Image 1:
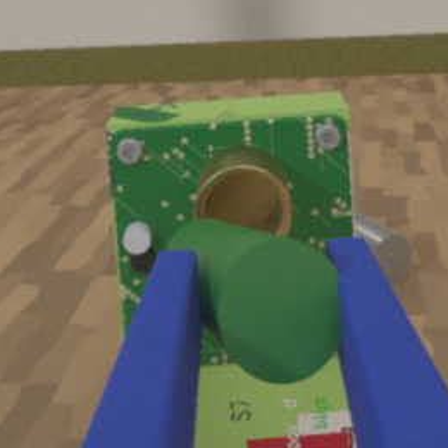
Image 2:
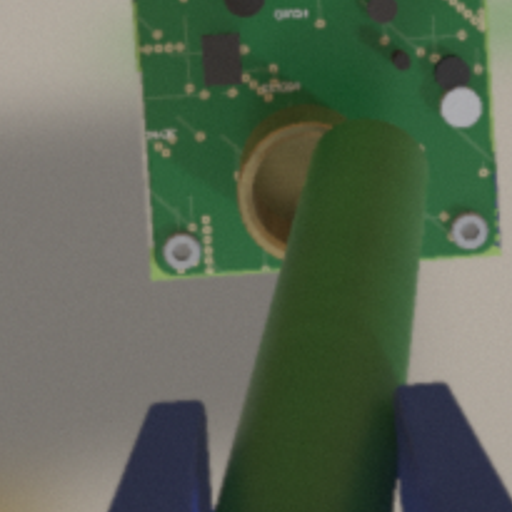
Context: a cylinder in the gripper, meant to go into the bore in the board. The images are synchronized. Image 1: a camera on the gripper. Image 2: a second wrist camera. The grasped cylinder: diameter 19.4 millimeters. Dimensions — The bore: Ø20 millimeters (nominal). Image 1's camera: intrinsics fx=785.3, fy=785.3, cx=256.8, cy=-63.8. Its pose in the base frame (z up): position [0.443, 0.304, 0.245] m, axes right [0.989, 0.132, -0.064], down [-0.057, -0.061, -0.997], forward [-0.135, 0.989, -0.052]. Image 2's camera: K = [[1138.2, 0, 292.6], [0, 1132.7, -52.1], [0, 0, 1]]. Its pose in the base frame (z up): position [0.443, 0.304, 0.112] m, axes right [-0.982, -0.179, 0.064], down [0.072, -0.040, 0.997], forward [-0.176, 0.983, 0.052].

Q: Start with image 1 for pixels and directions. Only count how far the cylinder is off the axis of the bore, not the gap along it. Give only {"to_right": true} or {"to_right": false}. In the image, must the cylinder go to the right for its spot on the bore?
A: {"to_right": true}
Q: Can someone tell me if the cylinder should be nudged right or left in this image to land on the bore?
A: It should be nudged right.
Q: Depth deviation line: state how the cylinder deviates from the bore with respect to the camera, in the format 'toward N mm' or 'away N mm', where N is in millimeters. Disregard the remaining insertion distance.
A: away 7.4 mm
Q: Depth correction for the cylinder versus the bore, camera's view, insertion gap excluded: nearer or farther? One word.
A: nearer
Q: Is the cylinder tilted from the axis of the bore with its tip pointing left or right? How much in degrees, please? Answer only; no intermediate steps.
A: left, 10.0°
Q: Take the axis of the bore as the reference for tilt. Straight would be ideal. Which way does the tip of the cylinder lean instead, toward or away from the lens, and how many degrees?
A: Away from the lens, 20.9°
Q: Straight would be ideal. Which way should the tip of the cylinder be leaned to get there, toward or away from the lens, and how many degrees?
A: Toward the lens, 20.9°
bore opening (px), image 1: (243, 214)
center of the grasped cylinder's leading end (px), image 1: (204, 261)
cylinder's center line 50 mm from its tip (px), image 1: (245, 286)
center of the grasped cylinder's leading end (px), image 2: (369, 169)
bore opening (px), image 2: (309, 194)
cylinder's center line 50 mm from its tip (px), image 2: (326, 397)
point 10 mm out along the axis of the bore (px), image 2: (311, 210)
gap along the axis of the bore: 10.6 mm
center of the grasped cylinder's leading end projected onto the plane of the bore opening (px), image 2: (363, 154)
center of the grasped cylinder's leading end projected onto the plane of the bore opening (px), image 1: (206, 242)
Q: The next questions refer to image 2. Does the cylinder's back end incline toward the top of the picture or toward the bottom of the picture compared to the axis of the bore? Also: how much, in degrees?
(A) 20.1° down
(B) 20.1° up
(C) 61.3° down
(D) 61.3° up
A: A
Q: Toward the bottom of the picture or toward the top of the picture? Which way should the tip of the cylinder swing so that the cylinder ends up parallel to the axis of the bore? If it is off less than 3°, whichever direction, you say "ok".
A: down
